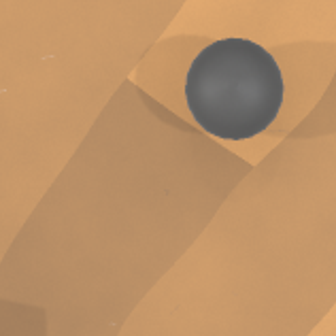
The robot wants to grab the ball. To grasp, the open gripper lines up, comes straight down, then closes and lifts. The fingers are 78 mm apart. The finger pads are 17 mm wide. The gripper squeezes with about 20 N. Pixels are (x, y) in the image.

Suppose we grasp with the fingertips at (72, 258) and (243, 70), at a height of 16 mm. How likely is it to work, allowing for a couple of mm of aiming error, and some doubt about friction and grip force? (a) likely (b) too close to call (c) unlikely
c
